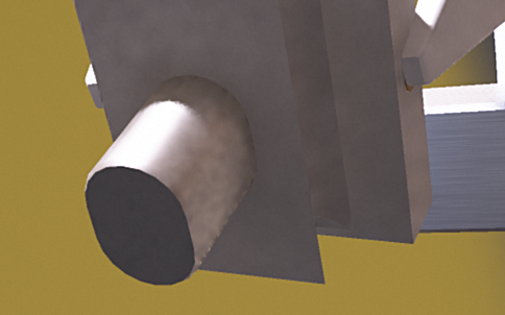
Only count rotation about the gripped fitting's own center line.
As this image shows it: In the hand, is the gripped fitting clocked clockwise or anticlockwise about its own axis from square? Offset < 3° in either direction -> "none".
clockwise
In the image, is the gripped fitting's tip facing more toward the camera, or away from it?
toward
